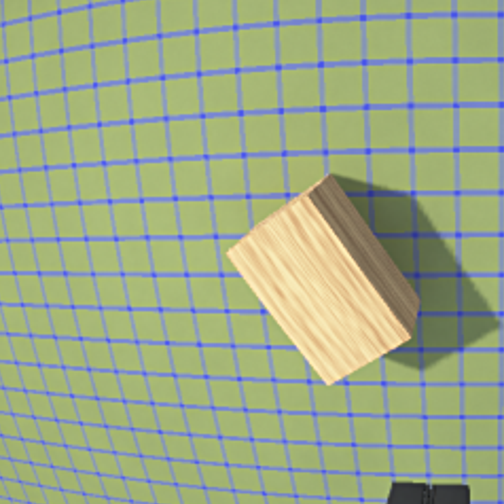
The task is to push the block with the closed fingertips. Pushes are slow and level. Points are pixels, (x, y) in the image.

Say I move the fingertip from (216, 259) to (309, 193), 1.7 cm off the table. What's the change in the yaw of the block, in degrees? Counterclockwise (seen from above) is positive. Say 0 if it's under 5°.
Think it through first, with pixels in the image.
In the image, it goes mostly right.
The center of mass is at (328, 278).
The push's line passes above the center of mass.
Pushing right, above the center of mass, turns it clockwise.
Answer: -46
